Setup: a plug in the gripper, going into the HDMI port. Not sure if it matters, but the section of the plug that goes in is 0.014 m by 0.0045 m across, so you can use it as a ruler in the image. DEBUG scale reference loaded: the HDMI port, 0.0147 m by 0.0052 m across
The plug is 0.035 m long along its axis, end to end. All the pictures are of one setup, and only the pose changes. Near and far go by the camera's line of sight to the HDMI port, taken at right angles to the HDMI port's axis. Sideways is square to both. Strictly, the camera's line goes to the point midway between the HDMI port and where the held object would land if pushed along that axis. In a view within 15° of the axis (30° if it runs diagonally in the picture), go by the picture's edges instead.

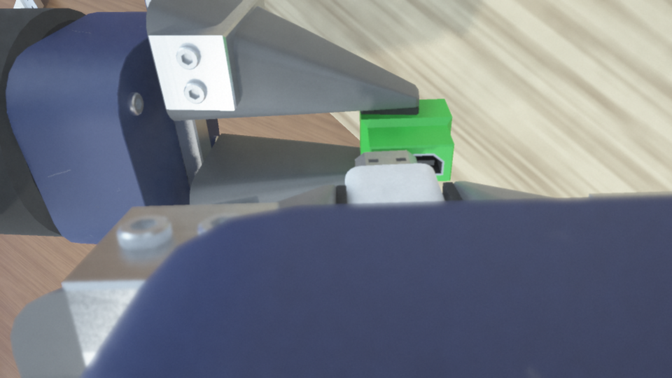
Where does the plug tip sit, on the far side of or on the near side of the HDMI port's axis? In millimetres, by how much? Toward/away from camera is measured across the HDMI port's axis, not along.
4.1 mm to the near side
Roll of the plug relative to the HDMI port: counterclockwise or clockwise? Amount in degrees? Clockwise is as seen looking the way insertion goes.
0 degrees
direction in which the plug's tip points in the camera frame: [-0.02, -0.56, 0.83]

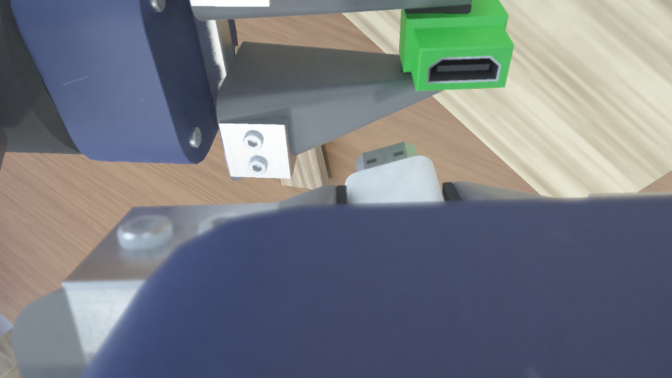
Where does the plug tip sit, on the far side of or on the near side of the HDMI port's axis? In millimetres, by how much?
12.2 mm to the far side
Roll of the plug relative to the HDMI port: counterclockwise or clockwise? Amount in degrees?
16 degrees counterclockwise
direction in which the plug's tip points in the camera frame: [-0.02, -0.63, 0.78]

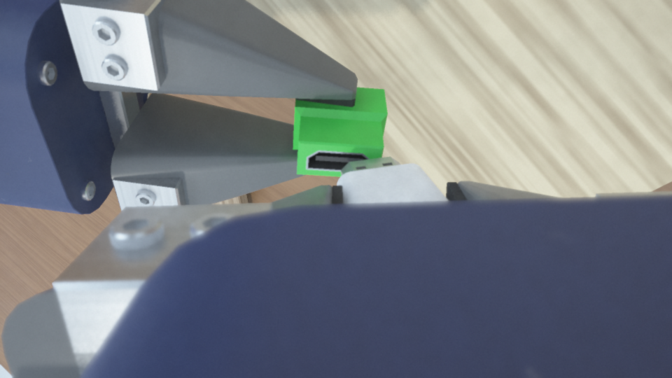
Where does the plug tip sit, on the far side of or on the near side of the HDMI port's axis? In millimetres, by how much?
0.9 mm to the far side
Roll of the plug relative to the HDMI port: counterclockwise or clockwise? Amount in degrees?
7 degrees counterclockwise
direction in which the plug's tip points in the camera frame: [-0.18, -0.44, 0.88]

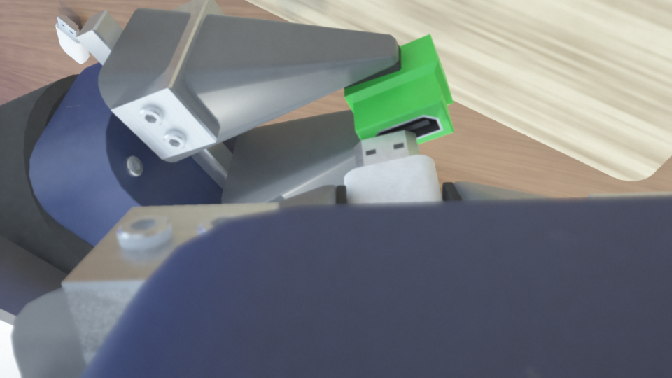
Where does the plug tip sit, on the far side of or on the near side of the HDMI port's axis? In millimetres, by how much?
1.1 mm to the far side
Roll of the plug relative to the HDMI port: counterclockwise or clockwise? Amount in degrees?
9 degrees clockwise
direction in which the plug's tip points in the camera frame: [-0.05, -0.81, 0.58]

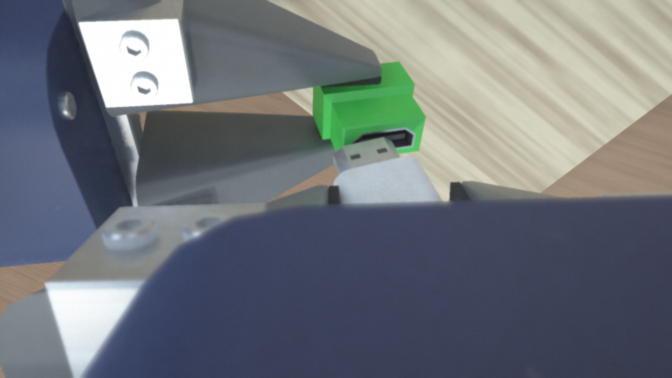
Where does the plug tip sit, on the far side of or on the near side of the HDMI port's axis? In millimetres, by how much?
2.3 mm to the near side
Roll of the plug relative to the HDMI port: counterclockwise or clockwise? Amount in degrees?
4 degrees counterclockwise
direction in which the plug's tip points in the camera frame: [-0.29, -0.71, 0.64]

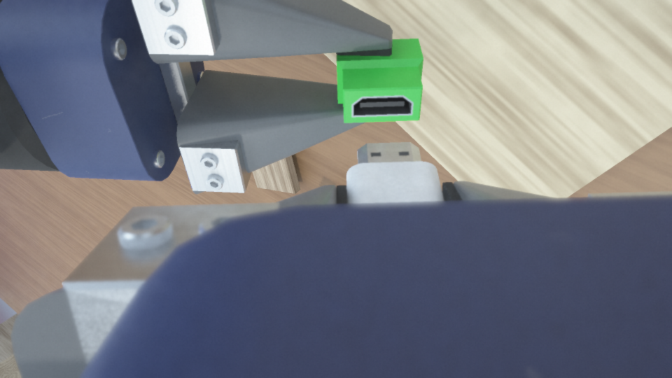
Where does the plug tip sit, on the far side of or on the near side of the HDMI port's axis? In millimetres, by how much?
0.0 mm
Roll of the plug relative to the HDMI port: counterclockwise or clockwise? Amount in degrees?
0 degrees
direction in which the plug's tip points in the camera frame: [0.00, -0.69, 0.72]
